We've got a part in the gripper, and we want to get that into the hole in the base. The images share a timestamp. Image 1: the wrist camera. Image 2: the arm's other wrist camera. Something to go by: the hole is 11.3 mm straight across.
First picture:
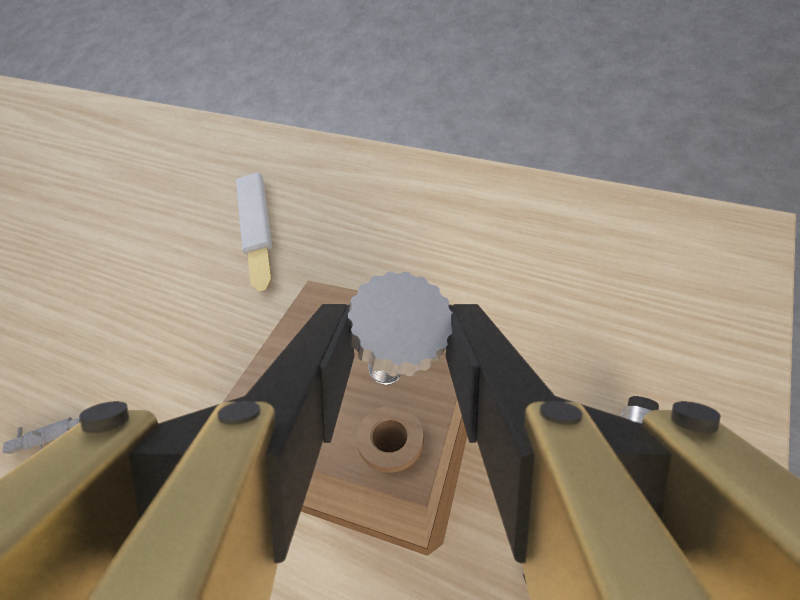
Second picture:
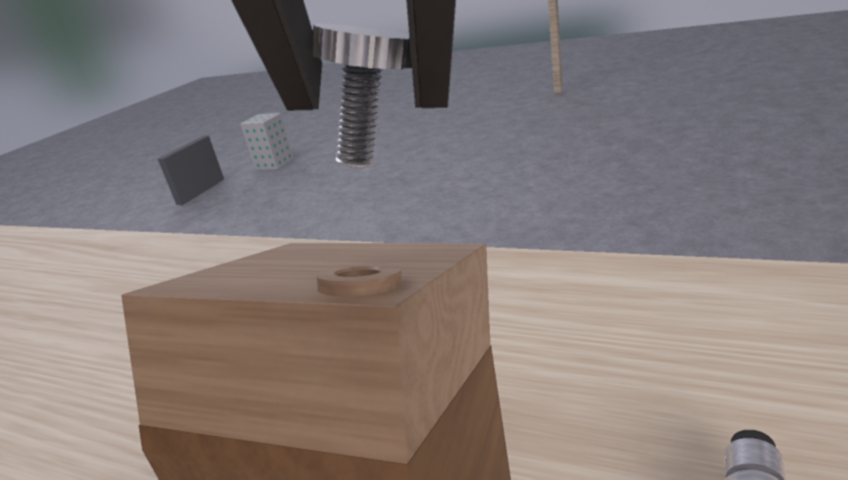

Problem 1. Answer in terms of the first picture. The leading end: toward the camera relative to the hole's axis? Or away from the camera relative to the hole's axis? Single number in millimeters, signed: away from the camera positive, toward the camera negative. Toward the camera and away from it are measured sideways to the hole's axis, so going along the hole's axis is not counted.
5.5

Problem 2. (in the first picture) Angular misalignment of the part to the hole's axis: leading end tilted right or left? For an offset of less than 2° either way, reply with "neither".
Left

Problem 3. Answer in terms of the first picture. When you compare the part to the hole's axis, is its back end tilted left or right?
Right

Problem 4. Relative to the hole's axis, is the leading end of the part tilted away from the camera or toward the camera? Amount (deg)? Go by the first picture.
Away, 16°

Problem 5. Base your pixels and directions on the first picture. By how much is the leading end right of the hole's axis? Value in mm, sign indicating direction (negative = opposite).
0.9

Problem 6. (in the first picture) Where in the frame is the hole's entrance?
(389, 434)

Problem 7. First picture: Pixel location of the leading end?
(385, 368)

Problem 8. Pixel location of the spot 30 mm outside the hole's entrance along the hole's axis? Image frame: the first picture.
(383, 379)

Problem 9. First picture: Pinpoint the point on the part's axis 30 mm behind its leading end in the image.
(400, 318)

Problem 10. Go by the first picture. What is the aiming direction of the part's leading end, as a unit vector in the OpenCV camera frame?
[-0.15, 0.51, 0.85]

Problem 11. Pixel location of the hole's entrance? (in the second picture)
(358, 271)

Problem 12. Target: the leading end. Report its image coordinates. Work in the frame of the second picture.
(354, 162)

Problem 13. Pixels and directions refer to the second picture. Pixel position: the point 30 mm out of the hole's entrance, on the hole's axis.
(349, 151)

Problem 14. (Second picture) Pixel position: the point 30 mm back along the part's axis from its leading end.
(364, 38)

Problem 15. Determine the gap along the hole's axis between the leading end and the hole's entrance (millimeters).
27.2 mm

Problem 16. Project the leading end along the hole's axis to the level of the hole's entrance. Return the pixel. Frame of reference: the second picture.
(362, 266)

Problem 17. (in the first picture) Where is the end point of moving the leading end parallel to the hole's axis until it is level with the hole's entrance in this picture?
(390, 419)

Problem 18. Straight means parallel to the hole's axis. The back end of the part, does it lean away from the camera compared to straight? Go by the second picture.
No

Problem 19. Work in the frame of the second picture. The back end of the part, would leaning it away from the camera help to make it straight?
Yes
